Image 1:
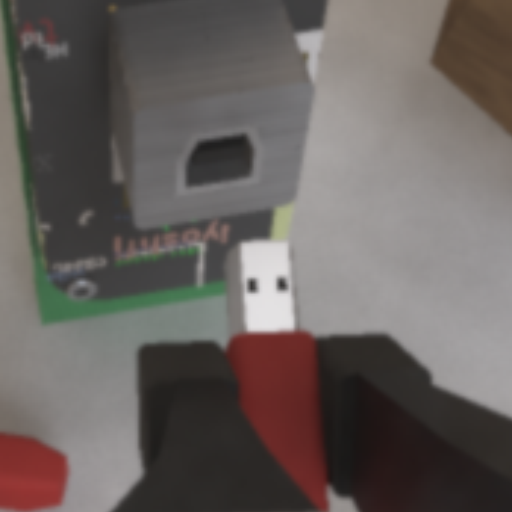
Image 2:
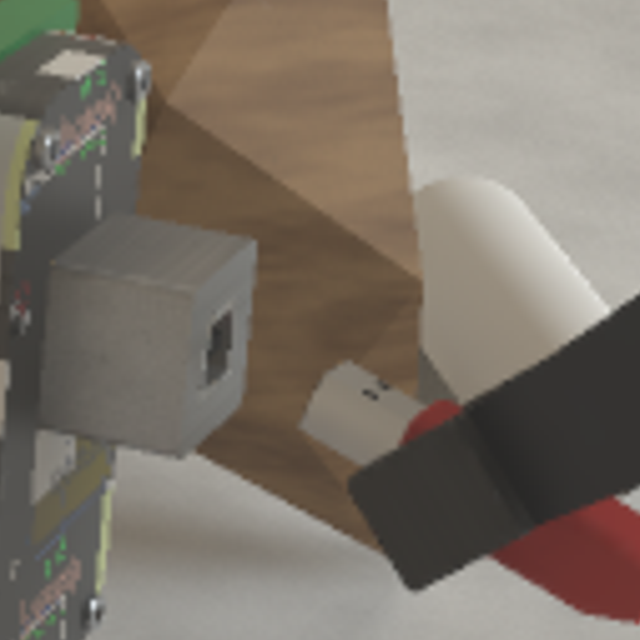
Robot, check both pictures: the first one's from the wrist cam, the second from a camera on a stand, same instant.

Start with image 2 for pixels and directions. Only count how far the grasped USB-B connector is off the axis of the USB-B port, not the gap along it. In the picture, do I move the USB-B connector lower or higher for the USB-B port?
Move it higher in the picture.
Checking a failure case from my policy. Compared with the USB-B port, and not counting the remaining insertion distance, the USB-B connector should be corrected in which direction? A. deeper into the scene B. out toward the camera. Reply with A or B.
B
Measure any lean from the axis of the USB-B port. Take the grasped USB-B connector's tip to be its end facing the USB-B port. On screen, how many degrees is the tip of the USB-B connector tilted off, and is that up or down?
18.6°, up
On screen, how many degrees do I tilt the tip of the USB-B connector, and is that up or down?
18.6°, down
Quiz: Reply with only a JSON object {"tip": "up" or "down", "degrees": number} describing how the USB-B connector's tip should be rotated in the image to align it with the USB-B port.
{"tip": "down", "degrees": 18.6}
